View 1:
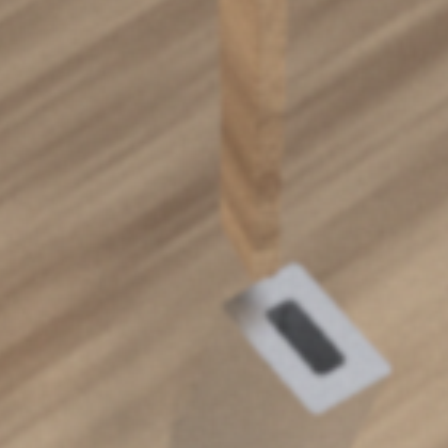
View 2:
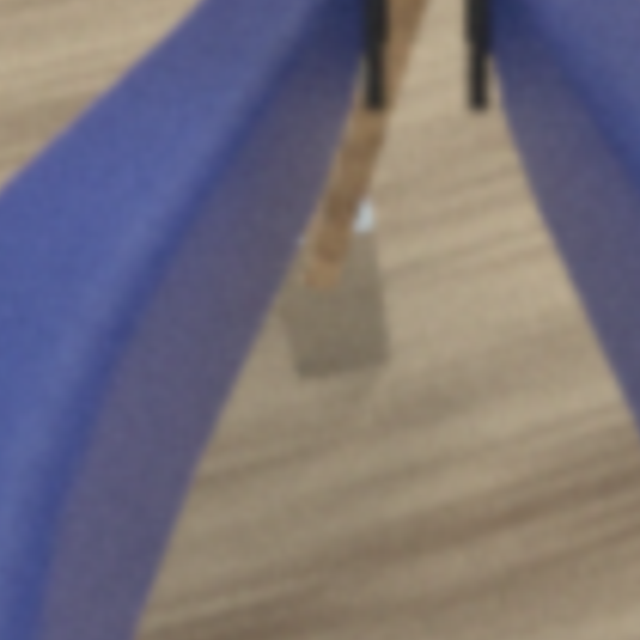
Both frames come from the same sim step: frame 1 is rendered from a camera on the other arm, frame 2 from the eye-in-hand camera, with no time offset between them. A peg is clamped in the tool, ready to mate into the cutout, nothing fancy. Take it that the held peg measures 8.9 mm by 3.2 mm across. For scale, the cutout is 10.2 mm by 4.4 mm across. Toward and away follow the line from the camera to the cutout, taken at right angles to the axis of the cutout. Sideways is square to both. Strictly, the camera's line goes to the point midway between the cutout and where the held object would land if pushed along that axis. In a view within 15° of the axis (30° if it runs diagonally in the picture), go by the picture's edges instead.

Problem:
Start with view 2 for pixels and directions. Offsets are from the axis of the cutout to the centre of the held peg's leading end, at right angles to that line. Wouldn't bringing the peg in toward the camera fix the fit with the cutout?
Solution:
No
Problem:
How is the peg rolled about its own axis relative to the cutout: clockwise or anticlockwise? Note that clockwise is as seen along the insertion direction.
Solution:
Clockwise
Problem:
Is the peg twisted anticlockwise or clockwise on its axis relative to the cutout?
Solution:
Clockwise
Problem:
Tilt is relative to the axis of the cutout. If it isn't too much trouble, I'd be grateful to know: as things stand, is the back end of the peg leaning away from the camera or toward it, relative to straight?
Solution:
Toward
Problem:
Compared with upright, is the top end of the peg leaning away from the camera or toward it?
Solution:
toward
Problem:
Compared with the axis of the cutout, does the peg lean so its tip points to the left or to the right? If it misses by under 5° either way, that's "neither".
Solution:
Left
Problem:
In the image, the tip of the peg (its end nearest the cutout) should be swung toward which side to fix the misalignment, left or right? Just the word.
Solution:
right
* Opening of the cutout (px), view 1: [305, 337]
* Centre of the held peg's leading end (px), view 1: [250, 248]
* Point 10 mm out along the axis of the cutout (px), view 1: [325, 290]
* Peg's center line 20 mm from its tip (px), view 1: [250, 152]
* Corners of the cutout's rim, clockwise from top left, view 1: [260, 313], [291, 295], [350, 361], [319, 379]
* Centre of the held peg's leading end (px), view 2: [320, 247]
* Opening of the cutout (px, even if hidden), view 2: [302, 167]
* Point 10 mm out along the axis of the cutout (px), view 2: [293, 121]
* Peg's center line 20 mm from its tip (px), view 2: [346, 162]
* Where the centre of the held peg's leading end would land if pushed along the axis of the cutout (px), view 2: [323, 262]
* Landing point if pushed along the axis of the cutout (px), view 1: [243, 265]
